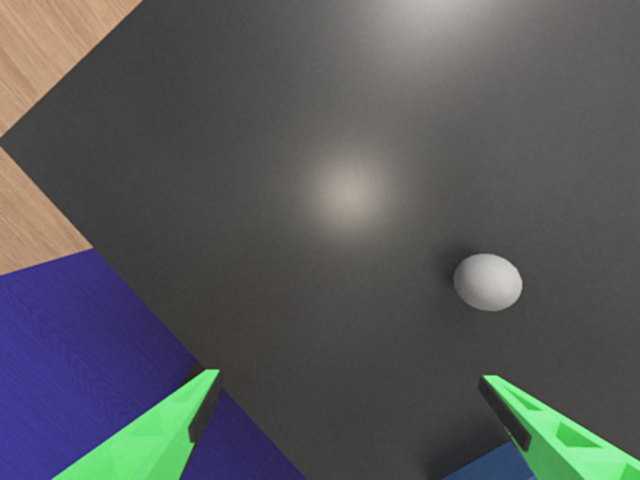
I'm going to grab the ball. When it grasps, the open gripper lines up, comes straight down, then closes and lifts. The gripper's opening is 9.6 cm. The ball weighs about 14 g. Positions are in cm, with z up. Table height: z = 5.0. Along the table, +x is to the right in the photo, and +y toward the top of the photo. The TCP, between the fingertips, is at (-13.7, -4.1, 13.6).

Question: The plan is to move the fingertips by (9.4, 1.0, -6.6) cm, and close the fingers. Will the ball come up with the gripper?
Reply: Yes.

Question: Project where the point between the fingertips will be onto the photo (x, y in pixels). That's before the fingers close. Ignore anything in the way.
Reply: (491, 284)

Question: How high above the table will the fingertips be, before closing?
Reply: 2.0 cm
